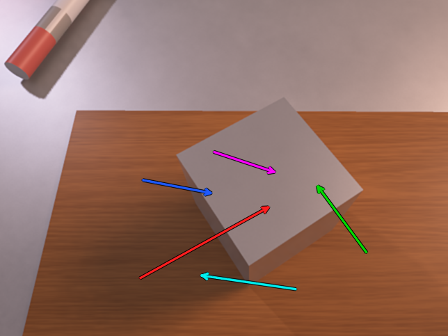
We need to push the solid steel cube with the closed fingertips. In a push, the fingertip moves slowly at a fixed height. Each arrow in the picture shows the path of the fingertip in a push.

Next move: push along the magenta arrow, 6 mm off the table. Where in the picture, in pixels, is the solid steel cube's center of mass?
(265, 197)

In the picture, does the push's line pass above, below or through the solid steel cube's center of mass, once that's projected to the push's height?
Above it

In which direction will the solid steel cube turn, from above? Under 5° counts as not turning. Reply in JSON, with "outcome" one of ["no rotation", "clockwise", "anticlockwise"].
{"outcome": "clockwise"}
